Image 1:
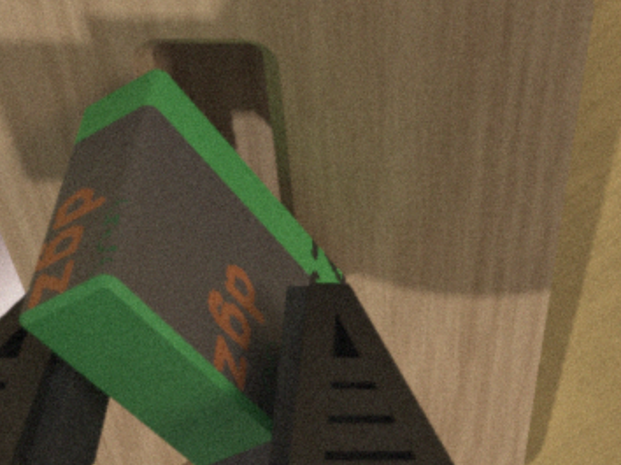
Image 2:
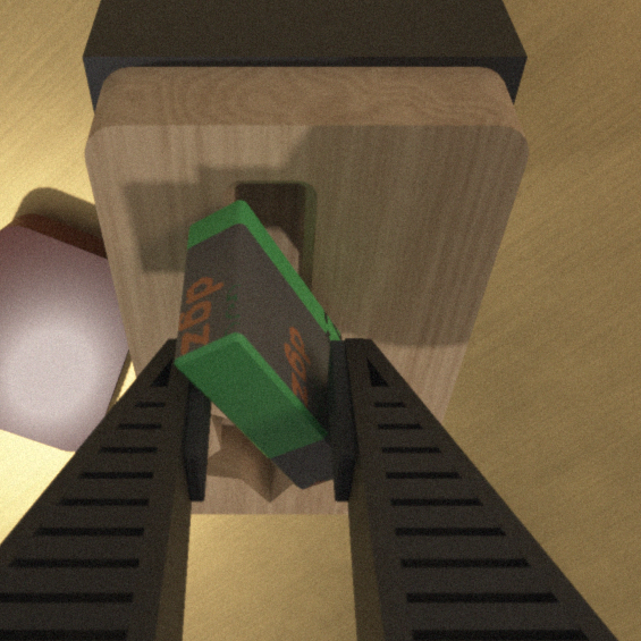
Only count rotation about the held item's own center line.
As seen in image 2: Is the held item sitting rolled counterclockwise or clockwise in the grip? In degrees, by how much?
31° counterclockwise
